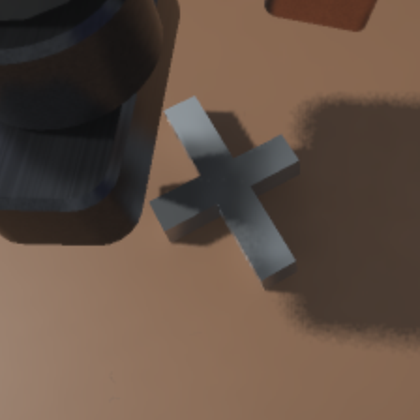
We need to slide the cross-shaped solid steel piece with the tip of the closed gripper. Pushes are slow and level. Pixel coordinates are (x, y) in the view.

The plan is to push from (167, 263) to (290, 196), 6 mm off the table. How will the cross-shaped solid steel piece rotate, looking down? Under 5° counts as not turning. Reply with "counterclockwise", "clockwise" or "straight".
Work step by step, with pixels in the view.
In the view, it goes mostly right.
The center of mass is at (227, 187).
The push's line passes below the center of mass.
Pushing right, below the center of mass, turns it counterclockwise.
Answer: counterclockwise
